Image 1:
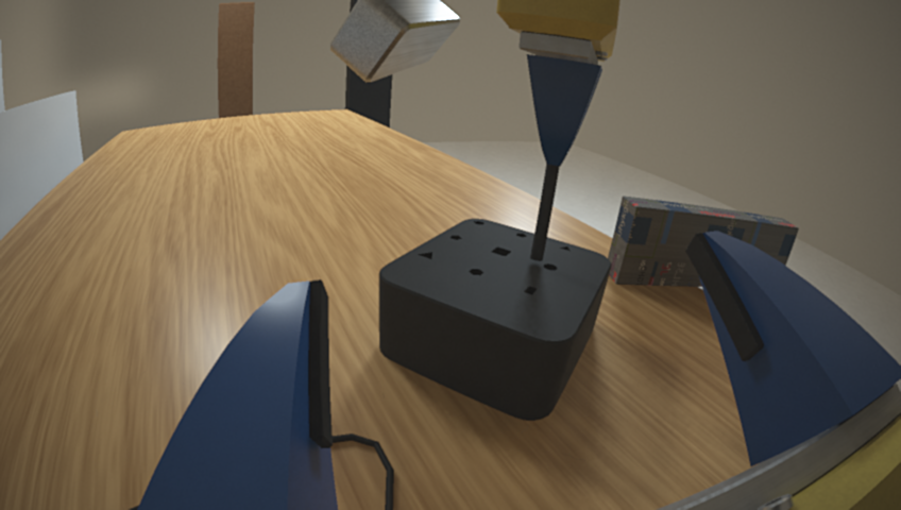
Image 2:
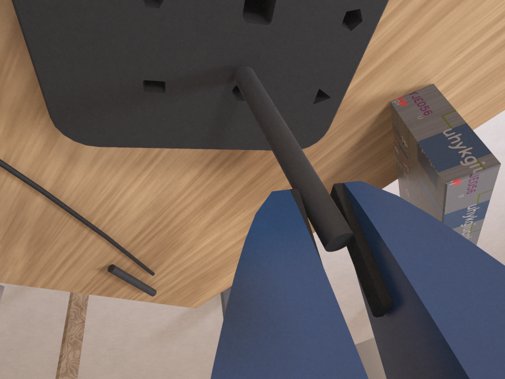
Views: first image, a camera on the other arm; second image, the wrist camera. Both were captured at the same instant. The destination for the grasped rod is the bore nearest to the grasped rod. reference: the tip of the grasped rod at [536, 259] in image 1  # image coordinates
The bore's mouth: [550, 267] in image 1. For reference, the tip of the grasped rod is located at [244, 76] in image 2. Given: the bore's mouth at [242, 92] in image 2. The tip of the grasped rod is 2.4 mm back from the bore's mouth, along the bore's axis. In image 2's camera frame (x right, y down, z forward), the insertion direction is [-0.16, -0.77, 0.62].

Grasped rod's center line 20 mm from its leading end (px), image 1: [543, 218]
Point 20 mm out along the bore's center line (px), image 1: [558, 228]
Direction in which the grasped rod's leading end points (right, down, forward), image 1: [-0.13, 0.95, 0.29]
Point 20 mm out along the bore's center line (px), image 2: [253, 134]
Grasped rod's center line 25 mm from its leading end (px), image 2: [274, 128]
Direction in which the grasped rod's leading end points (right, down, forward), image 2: [-0.32, -0.74, 0.60]
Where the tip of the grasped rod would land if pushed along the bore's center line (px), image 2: [242, 71]
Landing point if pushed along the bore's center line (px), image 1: [535, 263]
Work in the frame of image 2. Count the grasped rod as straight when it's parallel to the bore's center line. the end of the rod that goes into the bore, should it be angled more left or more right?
right
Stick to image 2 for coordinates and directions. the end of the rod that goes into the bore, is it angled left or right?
left
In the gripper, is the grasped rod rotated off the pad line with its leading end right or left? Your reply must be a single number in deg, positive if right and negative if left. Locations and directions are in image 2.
-9
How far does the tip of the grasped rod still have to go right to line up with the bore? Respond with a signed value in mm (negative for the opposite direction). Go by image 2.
-1.6
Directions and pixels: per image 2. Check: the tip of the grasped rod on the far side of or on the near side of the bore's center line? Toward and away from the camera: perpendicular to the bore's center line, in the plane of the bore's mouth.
Near side
